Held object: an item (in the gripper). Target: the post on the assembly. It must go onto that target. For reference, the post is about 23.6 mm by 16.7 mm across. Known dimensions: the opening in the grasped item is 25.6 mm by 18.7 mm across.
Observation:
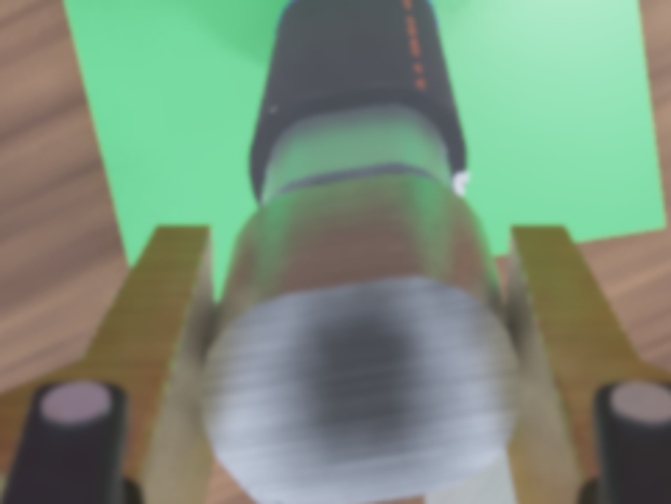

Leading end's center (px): (360, 272)
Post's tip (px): (358, 235)
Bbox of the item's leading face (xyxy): [227, 173, 492, 367]
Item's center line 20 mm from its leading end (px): (360, 377)
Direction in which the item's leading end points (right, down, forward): [0.00, -0.24, 0.97]
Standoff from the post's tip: 9.1 mm
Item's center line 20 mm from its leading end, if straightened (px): (361, 377)
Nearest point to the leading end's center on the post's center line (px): (358, 273)
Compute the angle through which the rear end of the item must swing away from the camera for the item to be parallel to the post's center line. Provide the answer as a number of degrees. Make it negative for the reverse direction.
0
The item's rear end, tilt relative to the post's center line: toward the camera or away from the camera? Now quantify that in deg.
0°
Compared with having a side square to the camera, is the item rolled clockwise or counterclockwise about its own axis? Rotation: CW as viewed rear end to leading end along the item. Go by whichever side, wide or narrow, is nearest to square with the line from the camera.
Counterclockwise
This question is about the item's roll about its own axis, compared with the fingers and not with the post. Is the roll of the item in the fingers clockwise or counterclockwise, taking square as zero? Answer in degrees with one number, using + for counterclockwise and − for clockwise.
10
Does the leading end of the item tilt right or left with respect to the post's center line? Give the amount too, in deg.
0°
